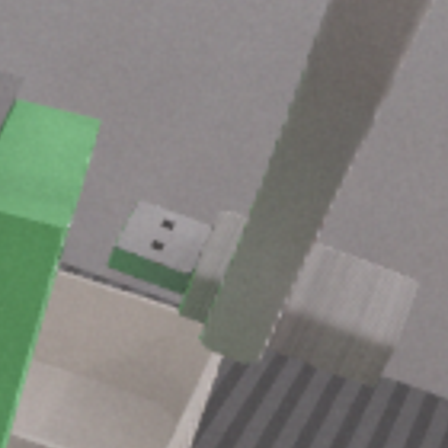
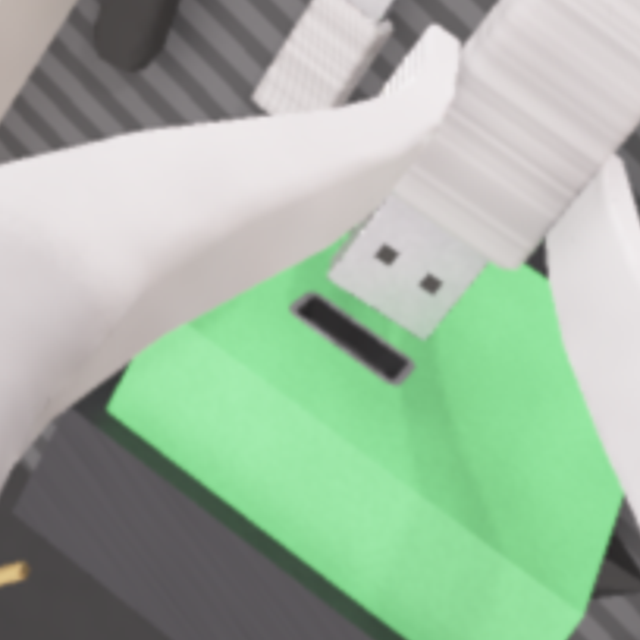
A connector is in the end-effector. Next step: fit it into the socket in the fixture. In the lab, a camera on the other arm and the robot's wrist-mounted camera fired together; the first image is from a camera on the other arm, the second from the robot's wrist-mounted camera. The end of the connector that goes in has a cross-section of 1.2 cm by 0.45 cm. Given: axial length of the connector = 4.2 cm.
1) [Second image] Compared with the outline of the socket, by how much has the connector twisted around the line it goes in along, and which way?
Anticlockwise, 19°.

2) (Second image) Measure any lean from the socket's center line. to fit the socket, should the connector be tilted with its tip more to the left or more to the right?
right

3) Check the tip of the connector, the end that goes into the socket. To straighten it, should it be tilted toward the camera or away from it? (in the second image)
Away from it

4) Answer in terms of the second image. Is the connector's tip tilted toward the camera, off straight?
Yes.

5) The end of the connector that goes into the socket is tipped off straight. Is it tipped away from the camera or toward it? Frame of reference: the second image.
toward

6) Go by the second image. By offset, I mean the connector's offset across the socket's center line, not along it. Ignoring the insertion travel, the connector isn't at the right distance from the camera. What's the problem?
It's too close to the camera.

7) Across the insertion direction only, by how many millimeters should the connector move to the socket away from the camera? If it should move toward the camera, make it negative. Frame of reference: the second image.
+5.0 mm

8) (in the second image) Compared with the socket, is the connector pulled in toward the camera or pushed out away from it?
Pulled in
